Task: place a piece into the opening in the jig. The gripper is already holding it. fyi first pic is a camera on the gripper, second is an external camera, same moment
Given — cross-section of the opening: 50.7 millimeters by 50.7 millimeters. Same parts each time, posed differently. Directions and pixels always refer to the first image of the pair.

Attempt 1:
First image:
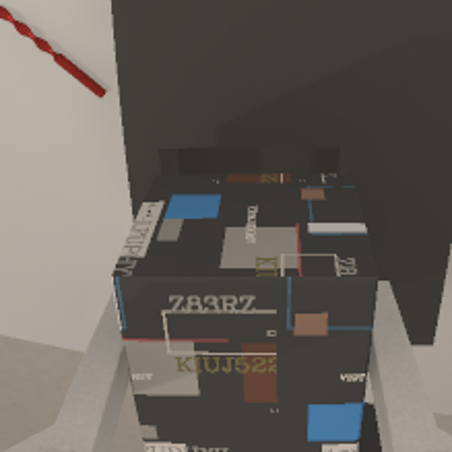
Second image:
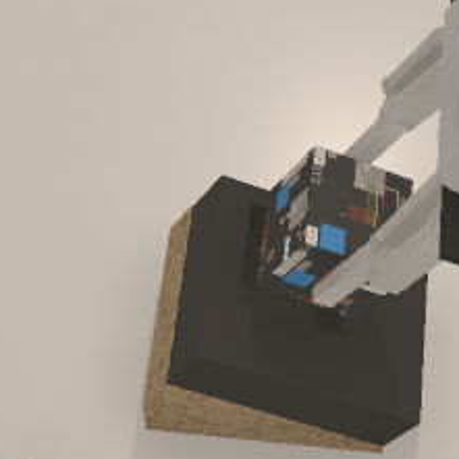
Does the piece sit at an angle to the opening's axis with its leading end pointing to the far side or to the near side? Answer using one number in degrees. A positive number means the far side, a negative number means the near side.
0
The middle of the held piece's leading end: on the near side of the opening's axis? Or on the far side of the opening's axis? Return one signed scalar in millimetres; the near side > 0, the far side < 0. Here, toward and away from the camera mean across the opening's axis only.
0.0
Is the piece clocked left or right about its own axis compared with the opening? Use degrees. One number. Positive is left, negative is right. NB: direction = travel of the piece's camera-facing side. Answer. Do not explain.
0
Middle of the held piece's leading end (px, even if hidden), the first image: (254, 257)
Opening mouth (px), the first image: (256, 232)
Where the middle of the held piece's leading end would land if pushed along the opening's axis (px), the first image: (256, 232)

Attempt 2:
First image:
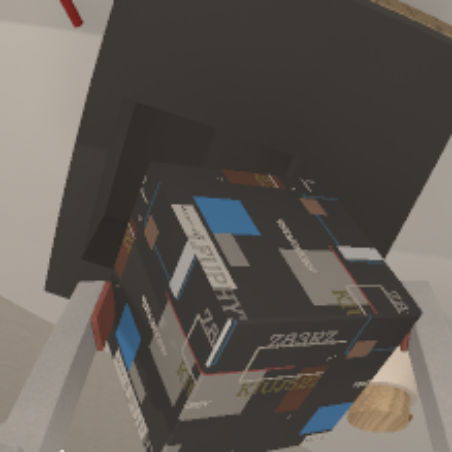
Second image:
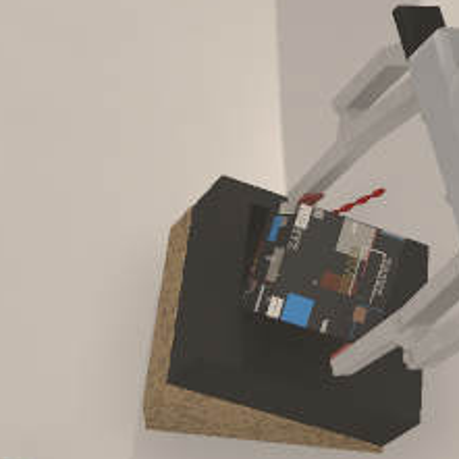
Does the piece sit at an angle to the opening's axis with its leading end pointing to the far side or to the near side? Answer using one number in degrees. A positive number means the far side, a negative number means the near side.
-9
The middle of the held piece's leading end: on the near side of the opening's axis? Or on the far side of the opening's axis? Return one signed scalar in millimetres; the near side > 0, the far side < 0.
-1.5
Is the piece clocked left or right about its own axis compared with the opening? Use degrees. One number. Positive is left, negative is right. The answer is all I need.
-1
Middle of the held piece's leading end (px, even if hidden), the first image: (208, 247)
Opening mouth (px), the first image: (187, 212)
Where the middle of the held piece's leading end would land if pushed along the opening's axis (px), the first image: (213, 223)

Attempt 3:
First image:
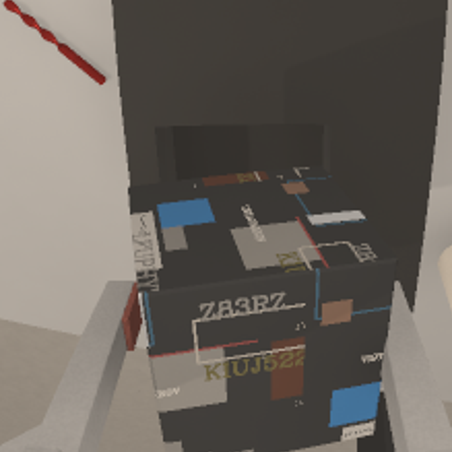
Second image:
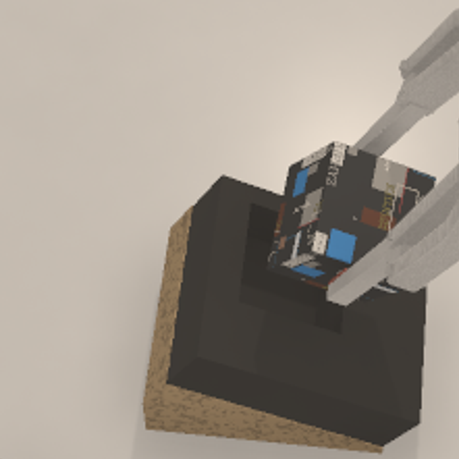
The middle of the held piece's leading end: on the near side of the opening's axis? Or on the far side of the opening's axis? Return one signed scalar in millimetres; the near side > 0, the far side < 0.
-1.1
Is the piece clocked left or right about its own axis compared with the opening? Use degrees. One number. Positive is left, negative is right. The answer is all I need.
0
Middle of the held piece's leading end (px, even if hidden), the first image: (230, 258)
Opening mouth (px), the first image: (244, 204)
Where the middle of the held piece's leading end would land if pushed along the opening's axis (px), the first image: (237, 206)

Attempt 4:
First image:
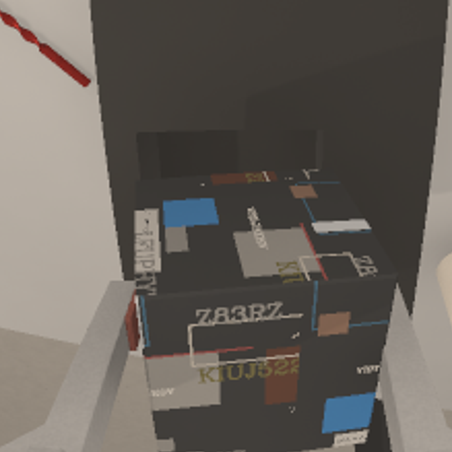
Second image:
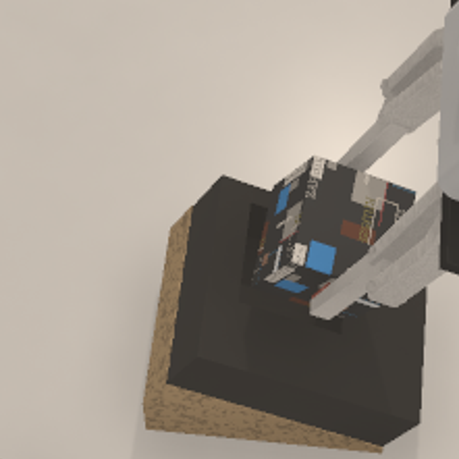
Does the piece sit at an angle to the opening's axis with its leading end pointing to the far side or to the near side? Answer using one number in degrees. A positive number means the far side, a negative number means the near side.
-1
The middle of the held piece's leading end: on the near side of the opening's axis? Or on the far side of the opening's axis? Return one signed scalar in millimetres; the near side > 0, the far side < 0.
-1.8
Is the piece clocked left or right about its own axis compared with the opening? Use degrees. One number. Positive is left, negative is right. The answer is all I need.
-2
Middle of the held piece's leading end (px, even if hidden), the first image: (235, 255)
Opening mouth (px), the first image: (231, 214)
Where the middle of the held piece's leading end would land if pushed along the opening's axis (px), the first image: (239, 221)
